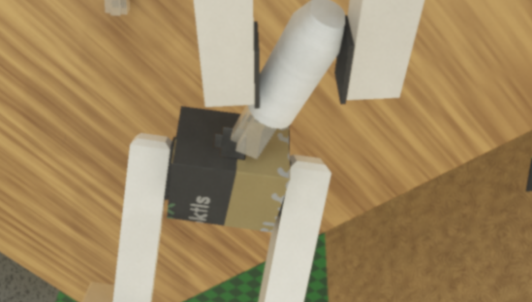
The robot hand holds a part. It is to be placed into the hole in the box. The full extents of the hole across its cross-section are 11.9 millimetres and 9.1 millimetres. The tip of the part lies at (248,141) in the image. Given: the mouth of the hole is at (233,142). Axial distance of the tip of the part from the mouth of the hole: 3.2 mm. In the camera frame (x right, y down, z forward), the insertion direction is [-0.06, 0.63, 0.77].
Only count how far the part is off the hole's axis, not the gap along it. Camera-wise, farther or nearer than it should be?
Nearer
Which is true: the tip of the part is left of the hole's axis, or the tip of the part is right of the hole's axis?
right
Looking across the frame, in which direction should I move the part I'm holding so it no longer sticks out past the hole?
To the left.
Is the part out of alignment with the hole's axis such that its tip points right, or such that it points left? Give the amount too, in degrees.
13.4 deg left
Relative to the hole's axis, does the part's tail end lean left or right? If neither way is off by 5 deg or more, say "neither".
right
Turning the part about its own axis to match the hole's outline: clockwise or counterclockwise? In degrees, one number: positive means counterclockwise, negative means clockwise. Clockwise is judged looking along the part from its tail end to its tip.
6.3
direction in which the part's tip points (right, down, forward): [-0.29, 0.60, 0.75]
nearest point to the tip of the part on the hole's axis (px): (234,135)
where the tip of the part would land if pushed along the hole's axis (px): (246,148)
